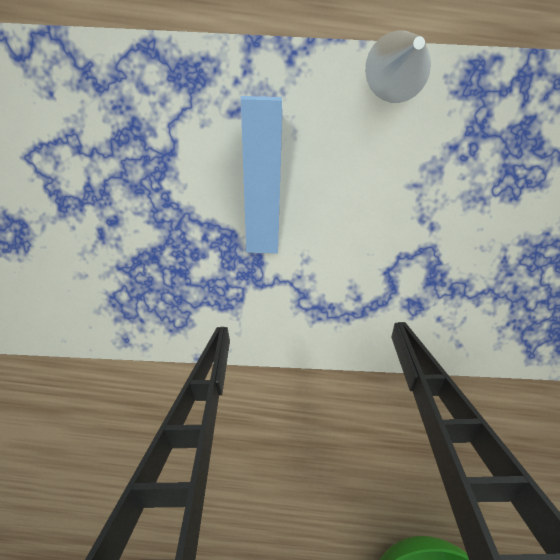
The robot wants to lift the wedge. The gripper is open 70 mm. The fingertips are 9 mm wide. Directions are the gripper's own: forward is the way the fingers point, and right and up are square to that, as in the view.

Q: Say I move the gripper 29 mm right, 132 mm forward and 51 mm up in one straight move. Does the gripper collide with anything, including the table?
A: No.

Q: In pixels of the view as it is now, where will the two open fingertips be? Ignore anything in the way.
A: (287, 125) and (397, 121)

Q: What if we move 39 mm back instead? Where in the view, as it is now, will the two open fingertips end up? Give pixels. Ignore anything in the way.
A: (216, 417) and (422, 413)

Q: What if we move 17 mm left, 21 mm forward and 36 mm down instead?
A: (209, 352) and (339, 349)

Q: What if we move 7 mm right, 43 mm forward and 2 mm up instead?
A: (251, 269) and (386, 266)

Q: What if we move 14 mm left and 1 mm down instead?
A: (197, 336) and (359, 332)

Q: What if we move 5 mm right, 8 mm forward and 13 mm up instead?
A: (239, 299) and (404, 295)

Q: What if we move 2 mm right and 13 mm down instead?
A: (236, 354) and (391, 350)

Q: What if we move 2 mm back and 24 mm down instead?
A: (234, 372) and (385, 369)
